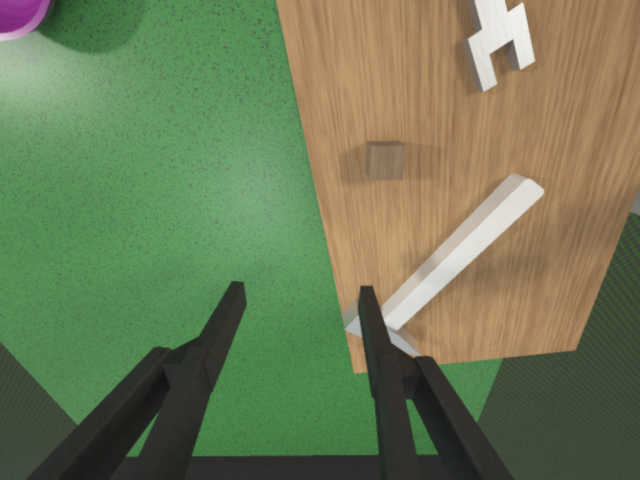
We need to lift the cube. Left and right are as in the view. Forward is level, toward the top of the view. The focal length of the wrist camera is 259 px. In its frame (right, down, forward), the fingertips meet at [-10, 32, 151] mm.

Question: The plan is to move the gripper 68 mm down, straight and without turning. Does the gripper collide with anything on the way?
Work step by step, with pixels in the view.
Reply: Path of the gripper's tip: [302, 295] to [308, 240]
Height above the table: 83 mm to 15 mm
Nothing is in the way.
Answer: No.

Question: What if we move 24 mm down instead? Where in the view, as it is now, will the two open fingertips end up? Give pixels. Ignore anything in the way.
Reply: [255, 270] and [354, 273]

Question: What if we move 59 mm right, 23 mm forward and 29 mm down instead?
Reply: [345, 235] and [449, 239]

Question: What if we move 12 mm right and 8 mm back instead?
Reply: [266, 304] and [377, 308]

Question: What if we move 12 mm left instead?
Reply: [225, 293] and [338, 297]

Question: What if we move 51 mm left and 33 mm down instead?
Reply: [186, 261] and [280, 264]

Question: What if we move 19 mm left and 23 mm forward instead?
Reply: [205, 259] and [327, 263]

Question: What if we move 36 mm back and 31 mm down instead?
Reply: [263, 303] and [350, 306]

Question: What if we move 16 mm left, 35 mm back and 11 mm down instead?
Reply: [233, 322] and [330, 325]
